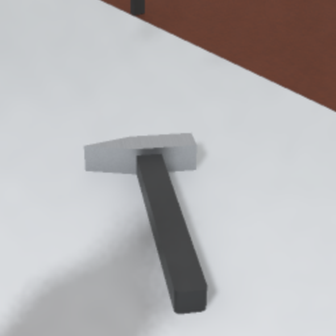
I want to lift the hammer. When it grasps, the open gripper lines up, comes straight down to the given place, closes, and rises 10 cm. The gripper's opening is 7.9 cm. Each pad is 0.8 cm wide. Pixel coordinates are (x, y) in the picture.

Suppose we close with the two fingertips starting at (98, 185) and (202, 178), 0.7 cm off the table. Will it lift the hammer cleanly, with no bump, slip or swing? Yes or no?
Yes
